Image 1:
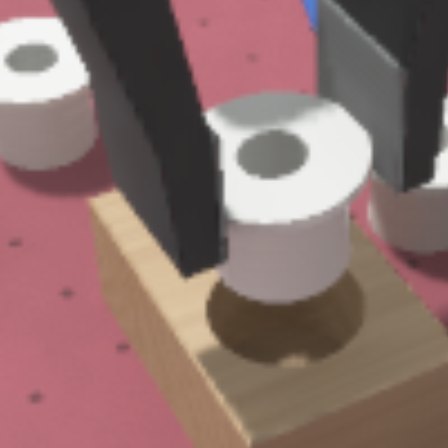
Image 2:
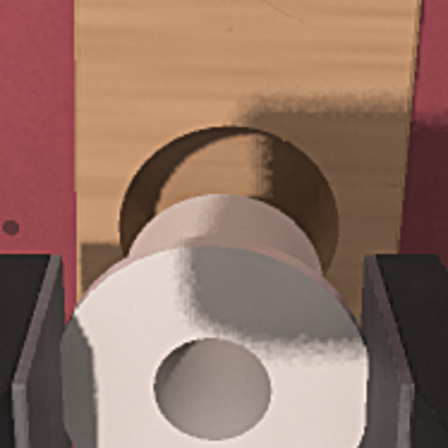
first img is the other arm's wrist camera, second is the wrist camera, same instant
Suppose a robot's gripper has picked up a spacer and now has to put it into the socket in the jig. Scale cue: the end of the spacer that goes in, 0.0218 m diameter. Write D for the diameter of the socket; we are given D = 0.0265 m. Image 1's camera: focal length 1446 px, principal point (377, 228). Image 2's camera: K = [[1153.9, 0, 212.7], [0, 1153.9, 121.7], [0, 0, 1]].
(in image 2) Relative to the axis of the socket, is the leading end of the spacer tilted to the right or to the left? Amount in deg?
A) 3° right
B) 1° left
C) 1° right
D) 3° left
A
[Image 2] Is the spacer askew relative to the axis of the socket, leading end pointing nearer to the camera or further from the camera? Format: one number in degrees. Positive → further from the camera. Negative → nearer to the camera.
0
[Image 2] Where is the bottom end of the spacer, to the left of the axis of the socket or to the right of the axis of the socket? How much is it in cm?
0.08 cm left
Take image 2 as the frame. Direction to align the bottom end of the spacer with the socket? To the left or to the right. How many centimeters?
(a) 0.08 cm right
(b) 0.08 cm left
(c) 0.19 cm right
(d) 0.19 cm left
a
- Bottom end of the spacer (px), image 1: (282, 252)
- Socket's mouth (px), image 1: (286, 306)
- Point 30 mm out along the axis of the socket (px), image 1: (282, 167)
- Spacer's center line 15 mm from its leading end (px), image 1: (275, 182)
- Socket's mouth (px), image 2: (228, 229)
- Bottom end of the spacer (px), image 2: (223, 286)
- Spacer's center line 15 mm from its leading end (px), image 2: (215, 357)
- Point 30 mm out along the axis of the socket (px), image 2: (232, 360)
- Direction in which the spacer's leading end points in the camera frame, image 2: [0.06, -0.33, 0.94]
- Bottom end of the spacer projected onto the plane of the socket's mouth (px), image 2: (222, 234)
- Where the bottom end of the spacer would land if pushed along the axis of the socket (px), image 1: (283, 310)
